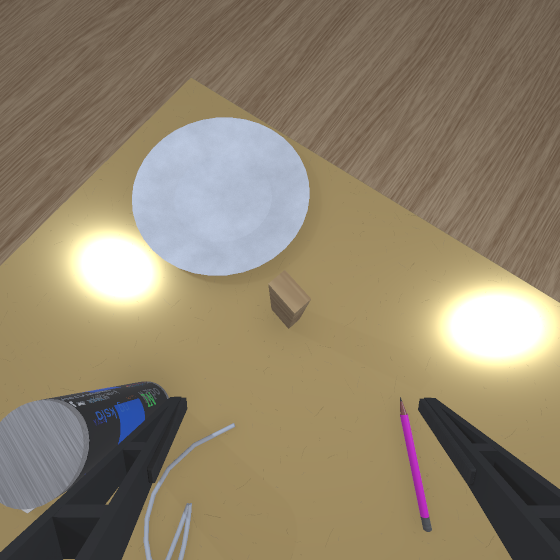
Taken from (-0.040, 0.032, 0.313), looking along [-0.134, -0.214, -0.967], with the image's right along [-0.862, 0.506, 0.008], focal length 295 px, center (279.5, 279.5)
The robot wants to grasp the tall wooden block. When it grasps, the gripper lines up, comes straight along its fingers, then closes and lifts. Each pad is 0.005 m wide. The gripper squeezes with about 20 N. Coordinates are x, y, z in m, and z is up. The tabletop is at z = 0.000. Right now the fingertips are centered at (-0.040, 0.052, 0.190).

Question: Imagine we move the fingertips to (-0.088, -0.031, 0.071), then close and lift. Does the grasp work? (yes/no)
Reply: yes

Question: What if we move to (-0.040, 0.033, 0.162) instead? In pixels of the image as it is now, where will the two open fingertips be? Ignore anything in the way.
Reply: (186, 358) and (368, 359)

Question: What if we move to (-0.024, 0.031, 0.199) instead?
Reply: (114, 377) and (359, 378)

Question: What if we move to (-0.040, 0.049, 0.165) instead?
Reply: (199, 388) and (389, 389)

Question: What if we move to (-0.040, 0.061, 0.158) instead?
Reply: (214, 409) and (399, 410)

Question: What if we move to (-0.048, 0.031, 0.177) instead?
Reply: (190, 345) and (390, 346)

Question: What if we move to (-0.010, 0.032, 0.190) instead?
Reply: (94, 396) and (325, 397)

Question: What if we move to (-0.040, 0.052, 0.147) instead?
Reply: (211, 390) and (381, 391)
